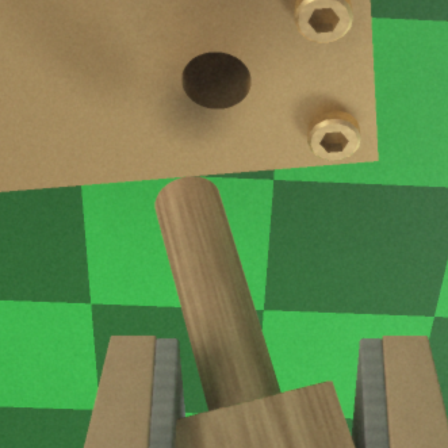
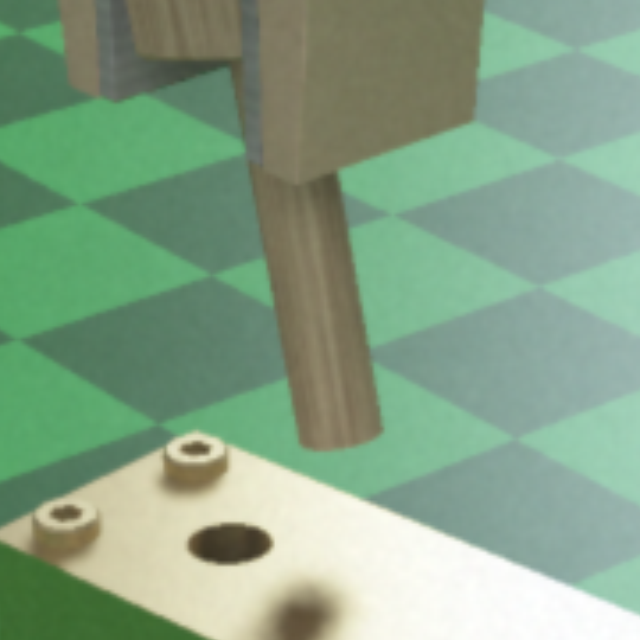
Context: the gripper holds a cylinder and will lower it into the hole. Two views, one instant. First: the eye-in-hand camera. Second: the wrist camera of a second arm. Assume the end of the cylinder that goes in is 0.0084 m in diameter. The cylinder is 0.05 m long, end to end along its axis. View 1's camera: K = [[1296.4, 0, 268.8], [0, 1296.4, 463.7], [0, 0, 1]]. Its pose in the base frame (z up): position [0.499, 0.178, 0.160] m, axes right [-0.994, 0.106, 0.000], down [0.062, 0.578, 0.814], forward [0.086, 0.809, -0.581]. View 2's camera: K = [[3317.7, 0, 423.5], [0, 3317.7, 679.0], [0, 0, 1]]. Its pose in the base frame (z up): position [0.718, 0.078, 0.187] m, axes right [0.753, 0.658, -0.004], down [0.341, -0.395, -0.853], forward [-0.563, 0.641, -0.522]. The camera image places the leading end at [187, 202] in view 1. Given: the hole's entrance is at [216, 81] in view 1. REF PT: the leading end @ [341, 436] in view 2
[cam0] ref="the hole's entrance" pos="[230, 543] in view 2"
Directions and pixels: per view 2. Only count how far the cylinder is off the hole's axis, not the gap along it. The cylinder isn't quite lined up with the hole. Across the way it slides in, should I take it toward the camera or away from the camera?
toward
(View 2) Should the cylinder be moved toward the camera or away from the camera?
toward the camera
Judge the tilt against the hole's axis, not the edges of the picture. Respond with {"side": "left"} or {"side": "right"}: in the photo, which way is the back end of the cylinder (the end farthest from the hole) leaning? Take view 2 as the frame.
{"side": "left"}
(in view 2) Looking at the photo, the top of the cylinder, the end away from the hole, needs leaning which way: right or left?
right
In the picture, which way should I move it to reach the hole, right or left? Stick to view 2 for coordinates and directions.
left
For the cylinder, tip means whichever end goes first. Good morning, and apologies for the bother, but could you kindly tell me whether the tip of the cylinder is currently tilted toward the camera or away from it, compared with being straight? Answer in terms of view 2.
Toward
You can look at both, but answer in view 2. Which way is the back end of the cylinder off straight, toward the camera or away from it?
Away from the camera, by 10°.
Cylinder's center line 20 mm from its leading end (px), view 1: [220, 317]
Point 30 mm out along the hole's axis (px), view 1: [209, 256]
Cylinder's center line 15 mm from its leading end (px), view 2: [315, 289]
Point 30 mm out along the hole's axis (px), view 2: [219, 262]
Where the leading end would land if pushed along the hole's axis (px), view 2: [343, 519]
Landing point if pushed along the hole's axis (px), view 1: [190, 153]
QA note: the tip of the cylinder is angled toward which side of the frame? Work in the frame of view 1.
Left
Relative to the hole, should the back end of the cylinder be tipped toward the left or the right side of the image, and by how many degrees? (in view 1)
Toward the left side, 13 degrees
